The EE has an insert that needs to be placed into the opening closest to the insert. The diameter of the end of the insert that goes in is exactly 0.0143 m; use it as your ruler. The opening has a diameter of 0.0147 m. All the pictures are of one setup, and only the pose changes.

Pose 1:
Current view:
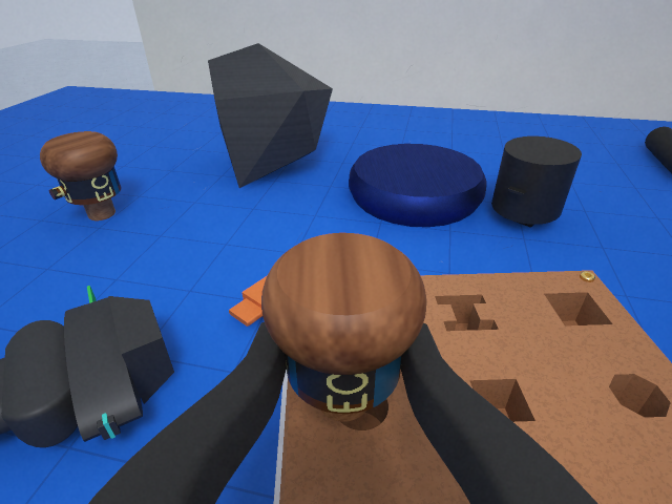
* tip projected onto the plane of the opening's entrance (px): [343, 404]

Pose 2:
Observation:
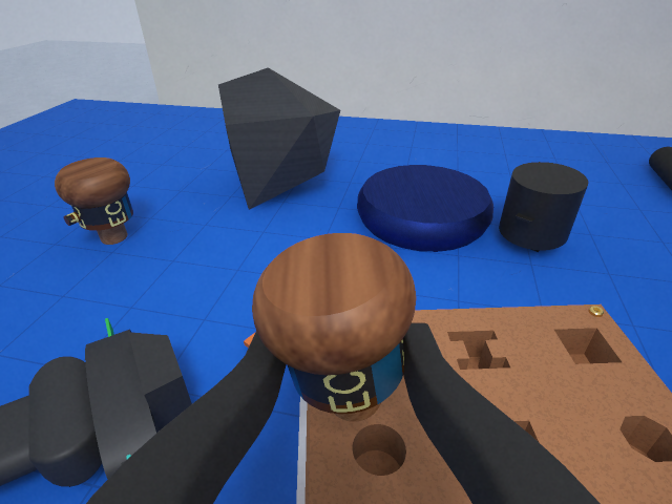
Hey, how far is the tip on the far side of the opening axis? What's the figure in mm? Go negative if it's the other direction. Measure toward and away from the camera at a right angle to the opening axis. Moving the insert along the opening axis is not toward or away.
4
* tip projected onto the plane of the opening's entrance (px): [354, 431]

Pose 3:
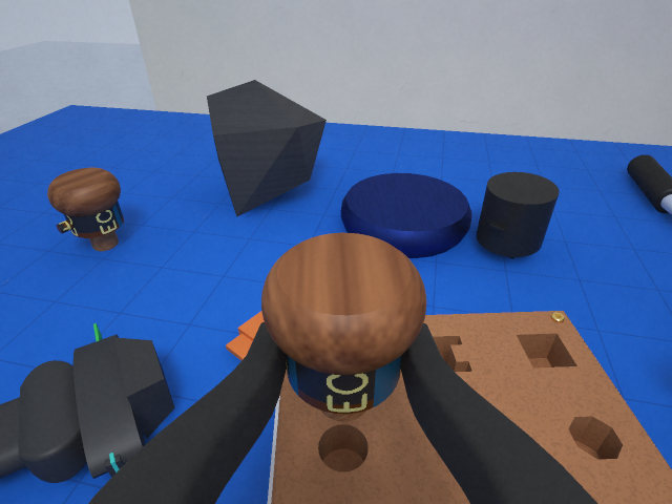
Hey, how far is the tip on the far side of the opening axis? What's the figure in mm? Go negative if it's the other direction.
0
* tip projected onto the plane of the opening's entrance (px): [343, 447]

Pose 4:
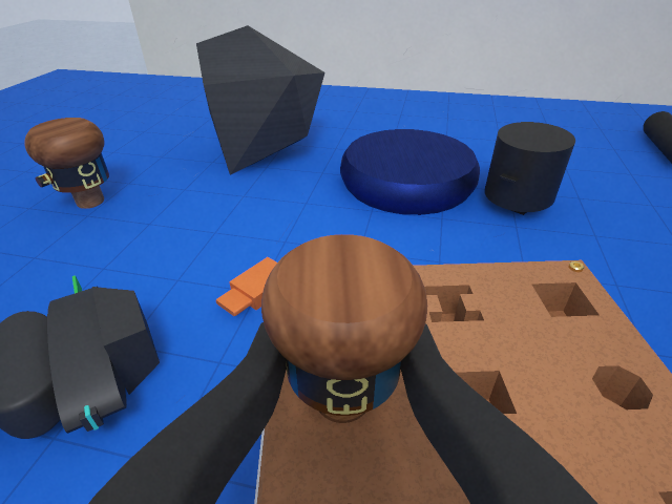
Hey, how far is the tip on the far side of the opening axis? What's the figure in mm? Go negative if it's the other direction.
0
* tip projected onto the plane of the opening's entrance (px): [343, 397]

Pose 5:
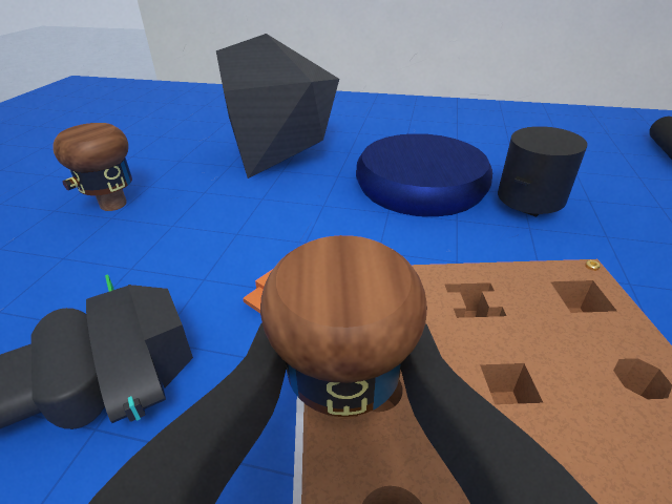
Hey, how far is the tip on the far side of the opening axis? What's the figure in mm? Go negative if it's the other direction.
-5
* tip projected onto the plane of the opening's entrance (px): [343, 403]

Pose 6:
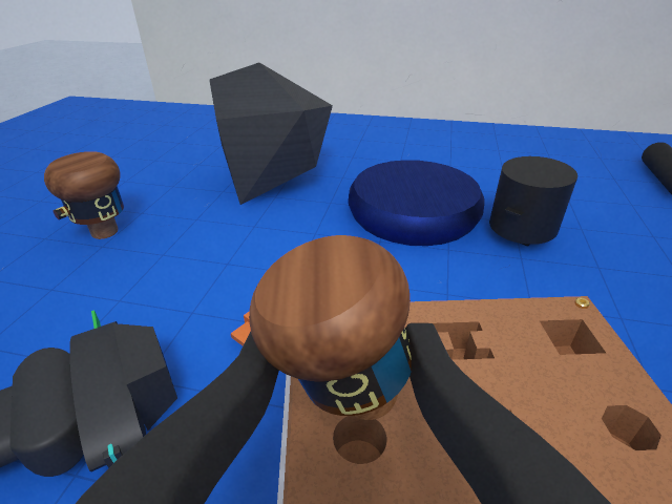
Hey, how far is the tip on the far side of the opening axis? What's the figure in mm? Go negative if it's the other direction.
4
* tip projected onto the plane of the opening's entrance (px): [369, 425]

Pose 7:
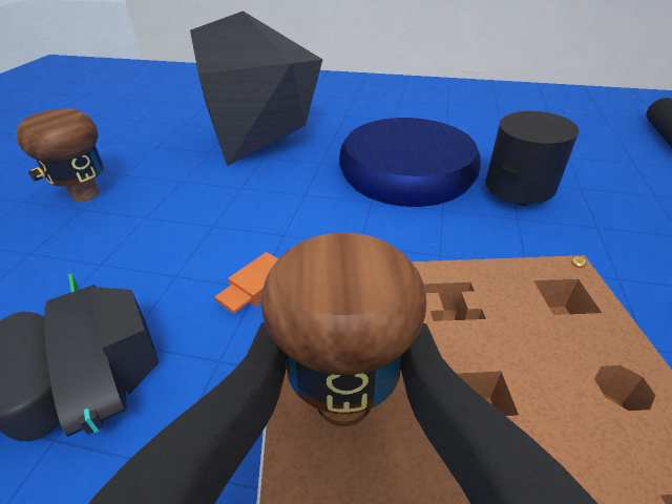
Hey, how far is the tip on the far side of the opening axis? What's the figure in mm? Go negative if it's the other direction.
0
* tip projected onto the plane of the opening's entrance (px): [343, 399]

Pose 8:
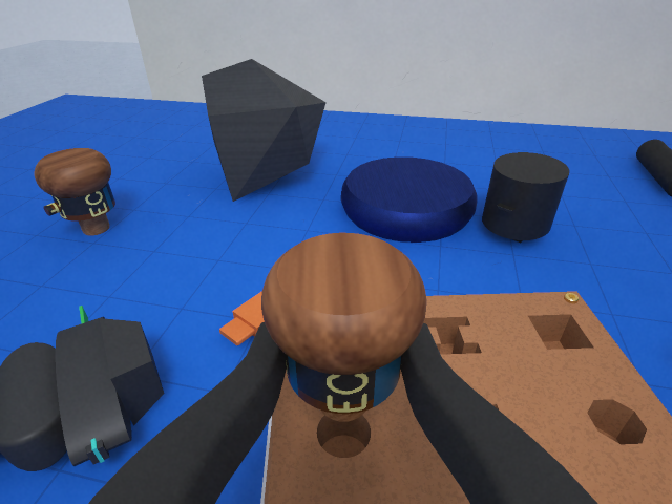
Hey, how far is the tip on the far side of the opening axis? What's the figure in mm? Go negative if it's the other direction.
3
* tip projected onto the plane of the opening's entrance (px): [343, 421]
